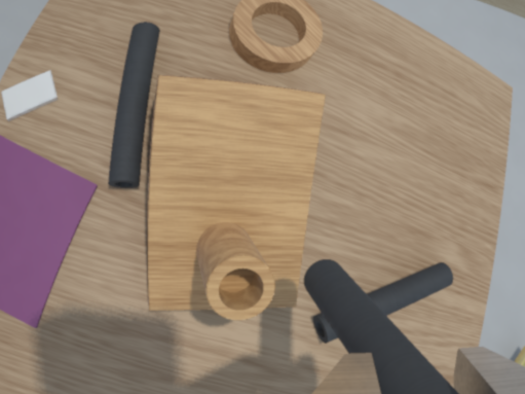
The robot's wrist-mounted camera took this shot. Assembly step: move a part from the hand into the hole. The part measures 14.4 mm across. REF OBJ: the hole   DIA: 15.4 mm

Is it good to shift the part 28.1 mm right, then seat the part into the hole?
No. That move goes the wrong way. Move the part 28.1 mm left. Then push it straight in.
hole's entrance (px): [241, 289]
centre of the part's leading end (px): [323, 278]
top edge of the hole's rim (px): [238, 268]
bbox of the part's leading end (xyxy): [303, 259, 343, 297]
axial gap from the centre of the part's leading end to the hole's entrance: 3.1 mm
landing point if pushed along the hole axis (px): [320, 274]
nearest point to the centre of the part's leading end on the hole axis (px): [243, 293]
